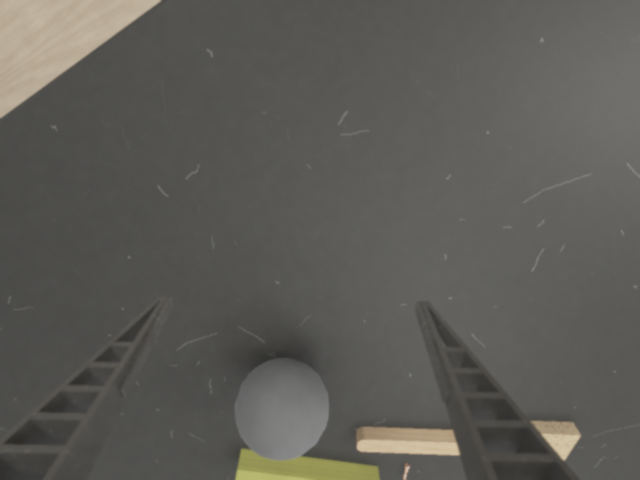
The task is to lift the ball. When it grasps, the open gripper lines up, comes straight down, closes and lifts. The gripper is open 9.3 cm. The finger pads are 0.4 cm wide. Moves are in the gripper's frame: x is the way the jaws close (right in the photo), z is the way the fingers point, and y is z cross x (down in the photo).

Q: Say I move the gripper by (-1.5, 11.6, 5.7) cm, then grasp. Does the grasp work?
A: No
